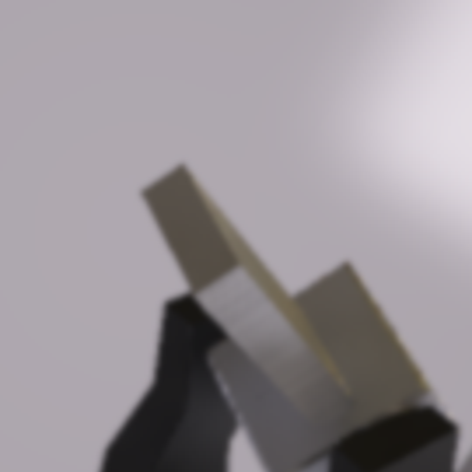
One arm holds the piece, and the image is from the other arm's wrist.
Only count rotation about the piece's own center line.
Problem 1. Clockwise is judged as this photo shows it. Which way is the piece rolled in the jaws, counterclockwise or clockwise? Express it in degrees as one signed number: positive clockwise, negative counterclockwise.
18.5
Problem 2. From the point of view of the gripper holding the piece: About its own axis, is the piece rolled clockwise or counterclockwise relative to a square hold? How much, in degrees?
counterclockwise, 18.5 degrees
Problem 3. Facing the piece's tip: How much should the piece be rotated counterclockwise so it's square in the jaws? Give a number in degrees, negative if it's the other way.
18.5
